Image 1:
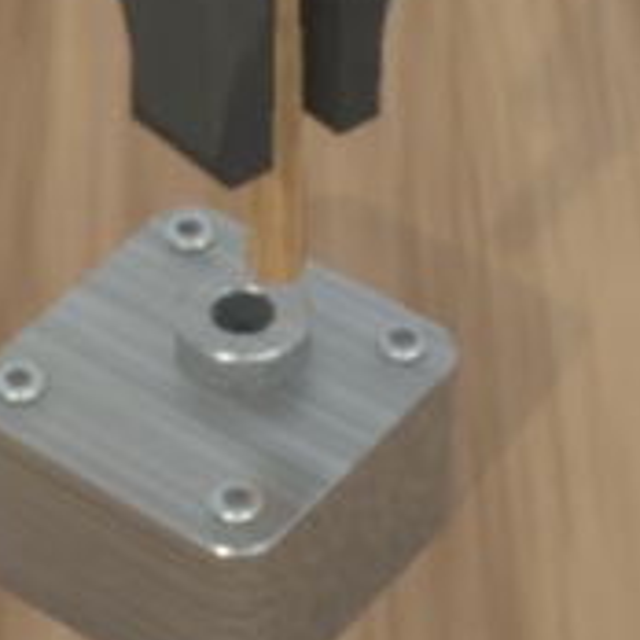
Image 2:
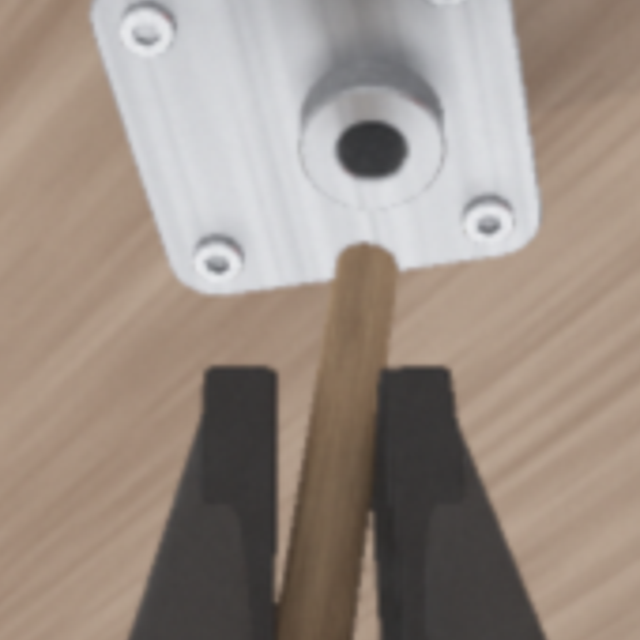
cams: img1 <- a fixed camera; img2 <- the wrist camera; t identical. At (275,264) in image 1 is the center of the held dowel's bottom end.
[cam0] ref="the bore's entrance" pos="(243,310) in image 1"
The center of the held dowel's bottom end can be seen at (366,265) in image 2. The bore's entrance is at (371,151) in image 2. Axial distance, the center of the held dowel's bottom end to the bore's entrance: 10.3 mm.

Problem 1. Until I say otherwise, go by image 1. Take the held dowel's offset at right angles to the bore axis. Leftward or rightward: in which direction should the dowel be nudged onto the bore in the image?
Leftward
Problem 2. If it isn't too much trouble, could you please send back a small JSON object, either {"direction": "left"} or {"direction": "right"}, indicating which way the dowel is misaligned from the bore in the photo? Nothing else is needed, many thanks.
{"direction": "right"}
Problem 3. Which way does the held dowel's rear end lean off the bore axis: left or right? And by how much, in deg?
1° left
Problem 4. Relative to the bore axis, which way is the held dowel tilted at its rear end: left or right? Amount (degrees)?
1° left
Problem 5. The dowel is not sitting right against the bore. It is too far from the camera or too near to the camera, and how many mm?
Too near to the camera, by 4.2 mm.
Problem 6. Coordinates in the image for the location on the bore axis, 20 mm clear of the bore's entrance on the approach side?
(242,161)
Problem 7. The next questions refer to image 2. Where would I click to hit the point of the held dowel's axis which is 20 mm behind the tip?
(343,432)
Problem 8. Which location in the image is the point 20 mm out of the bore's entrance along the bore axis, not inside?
(371,288)
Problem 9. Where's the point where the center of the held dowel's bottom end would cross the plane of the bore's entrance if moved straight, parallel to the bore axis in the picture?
(367,198)
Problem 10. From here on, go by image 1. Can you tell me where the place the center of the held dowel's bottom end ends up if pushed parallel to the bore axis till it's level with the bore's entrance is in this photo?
(275,339)
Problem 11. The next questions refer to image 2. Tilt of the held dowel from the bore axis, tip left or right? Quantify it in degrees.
5° right
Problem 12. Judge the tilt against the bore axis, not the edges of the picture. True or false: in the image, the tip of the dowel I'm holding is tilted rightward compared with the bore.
True
